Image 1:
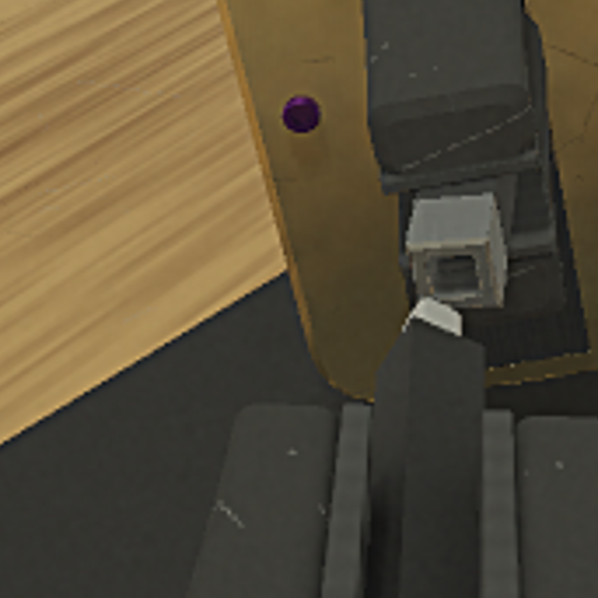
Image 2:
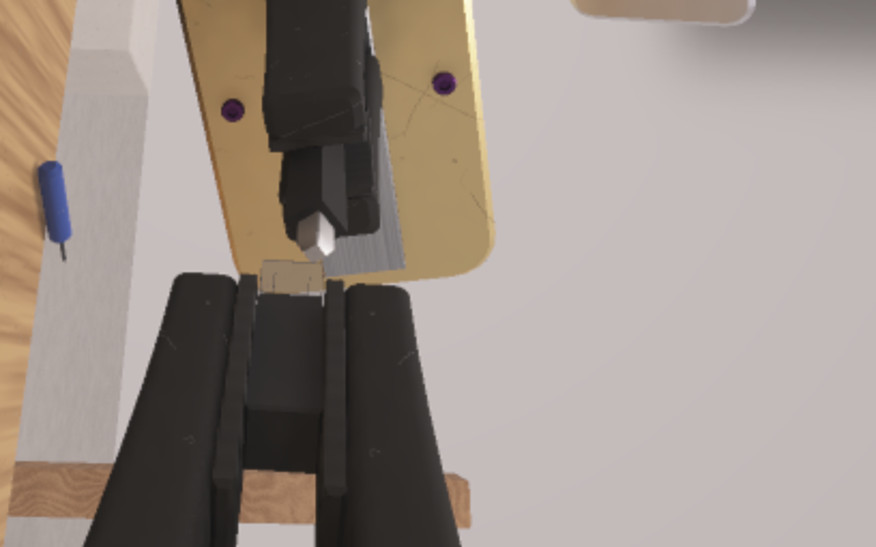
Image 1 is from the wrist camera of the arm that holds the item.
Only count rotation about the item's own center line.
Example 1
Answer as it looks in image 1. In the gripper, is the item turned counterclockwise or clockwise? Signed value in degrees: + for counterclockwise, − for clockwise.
-25.6
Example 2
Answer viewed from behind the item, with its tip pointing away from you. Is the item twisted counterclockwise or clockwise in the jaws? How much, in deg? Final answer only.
Clockwise, 25.6 deg
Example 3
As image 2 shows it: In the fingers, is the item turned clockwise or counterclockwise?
Counterclockwise
